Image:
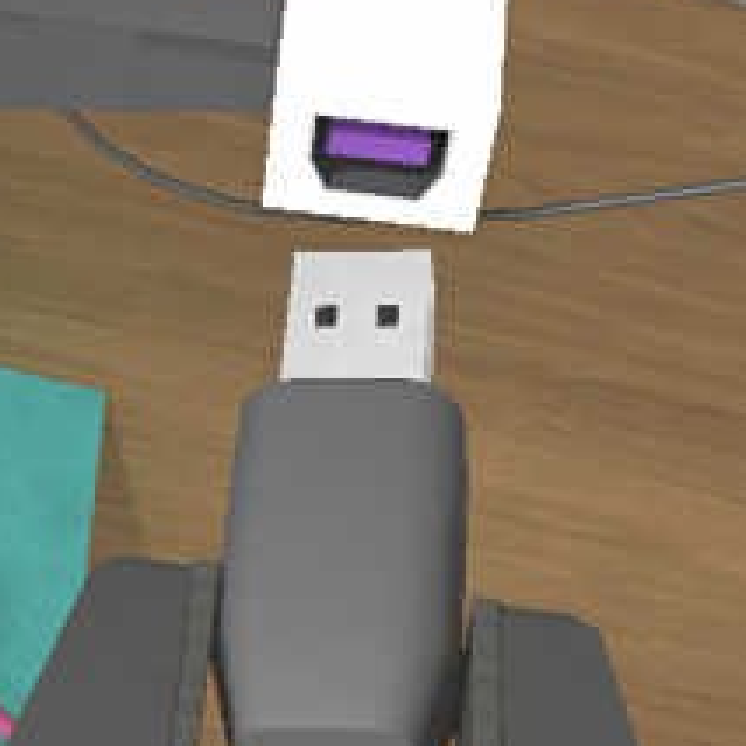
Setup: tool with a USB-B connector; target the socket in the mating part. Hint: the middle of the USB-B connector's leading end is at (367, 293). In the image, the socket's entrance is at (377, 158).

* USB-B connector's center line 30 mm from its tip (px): (333, 698)
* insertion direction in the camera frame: [0.13, -0.77, 0.62]
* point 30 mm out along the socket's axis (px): (338, 579)
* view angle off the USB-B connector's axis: 44 deg
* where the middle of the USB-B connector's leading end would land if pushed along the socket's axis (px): (382, 130)
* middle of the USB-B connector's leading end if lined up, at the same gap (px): (362, 321)
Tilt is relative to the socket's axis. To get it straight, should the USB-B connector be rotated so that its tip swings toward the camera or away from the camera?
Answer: Toward the camera
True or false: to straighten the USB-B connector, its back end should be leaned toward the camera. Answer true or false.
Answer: false
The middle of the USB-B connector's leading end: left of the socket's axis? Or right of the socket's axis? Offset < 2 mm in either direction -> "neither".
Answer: neither
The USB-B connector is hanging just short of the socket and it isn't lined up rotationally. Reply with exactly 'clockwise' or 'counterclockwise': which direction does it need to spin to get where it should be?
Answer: clockwise
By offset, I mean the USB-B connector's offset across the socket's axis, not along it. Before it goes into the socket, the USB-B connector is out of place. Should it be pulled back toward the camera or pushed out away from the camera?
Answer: Pushed out
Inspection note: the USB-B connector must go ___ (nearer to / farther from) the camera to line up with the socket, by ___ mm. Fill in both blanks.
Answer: Farther from, 3.0 mm
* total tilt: 12 deg
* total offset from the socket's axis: 3.0 mm
